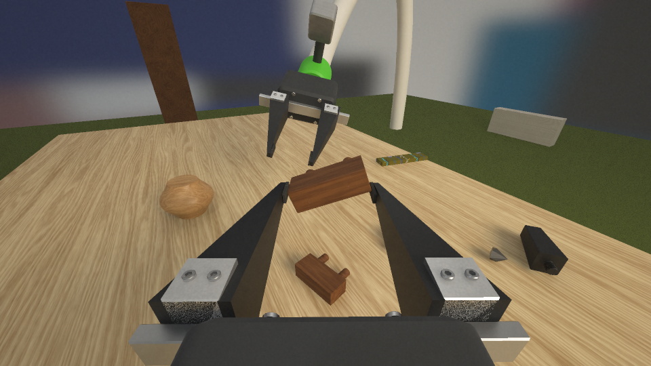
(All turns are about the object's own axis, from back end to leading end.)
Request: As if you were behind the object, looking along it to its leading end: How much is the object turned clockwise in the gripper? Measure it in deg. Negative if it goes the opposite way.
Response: -20
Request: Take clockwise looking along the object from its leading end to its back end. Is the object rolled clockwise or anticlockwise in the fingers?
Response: Clockwise
